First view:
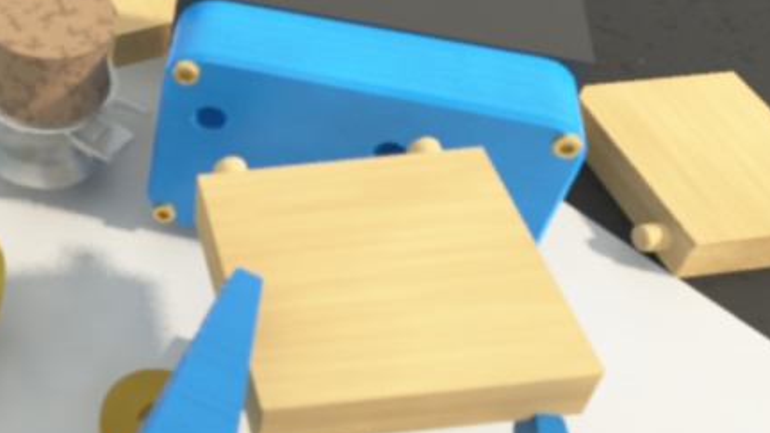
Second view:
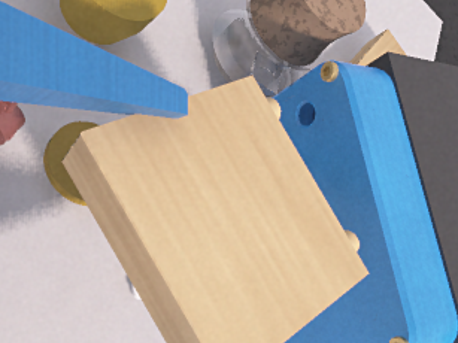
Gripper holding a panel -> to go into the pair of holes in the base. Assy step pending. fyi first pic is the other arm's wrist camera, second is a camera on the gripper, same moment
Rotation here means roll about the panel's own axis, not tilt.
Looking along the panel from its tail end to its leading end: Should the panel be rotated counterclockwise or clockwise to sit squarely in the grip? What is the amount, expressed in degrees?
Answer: 20 degrees clockwise

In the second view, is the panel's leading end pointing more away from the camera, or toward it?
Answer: Away

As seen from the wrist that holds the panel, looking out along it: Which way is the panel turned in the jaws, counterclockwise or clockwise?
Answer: Counterclockwise

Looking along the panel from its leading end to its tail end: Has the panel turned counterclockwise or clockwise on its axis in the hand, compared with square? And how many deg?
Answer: 20 degrees clockwise

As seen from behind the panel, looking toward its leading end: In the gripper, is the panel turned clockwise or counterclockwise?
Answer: Counterclockwise
